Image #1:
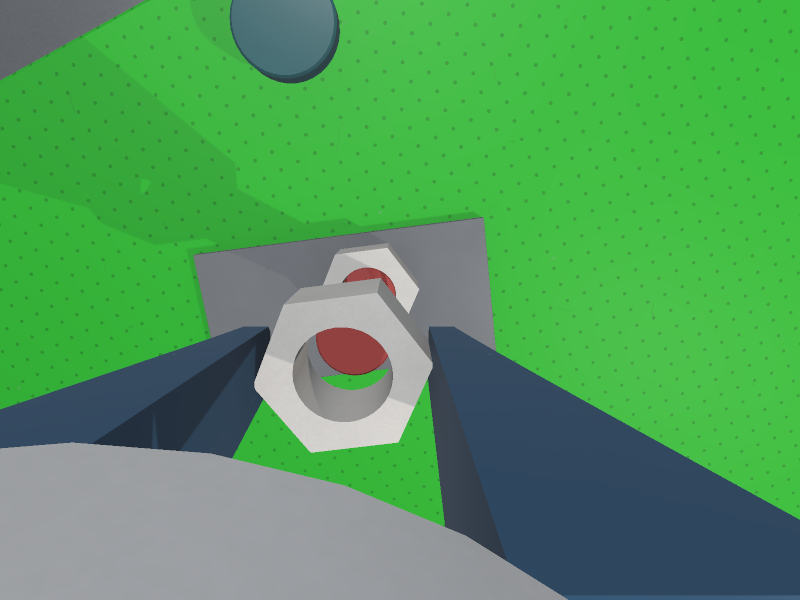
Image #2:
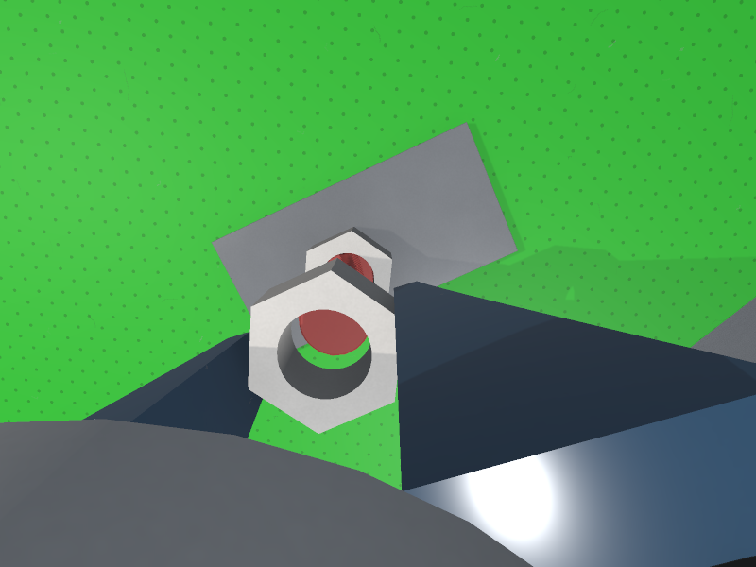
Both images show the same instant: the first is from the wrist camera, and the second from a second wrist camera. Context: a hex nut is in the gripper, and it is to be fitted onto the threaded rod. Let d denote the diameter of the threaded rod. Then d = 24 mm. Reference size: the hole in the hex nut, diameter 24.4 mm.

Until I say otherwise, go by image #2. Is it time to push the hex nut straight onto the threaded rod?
Yes. It's lined up and straight, so push it straight on.
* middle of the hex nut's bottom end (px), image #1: [351, 349]
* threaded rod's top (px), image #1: [353, 339]
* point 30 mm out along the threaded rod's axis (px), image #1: [342, 376]
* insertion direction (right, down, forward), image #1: [0.00, -0.21, 0.98]
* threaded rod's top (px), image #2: [334, 321]
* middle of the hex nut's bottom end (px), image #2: [332, 330]
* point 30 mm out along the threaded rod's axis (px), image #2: [324, 356]
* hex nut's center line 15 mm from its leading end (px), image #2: [326, 348]
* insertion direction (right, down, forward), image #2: [0.00, -0.21, 0.98]
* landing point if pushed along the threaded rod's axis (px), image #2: [334, 321]
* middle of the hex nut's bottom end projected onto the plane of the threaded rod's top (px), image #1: [353, 339]
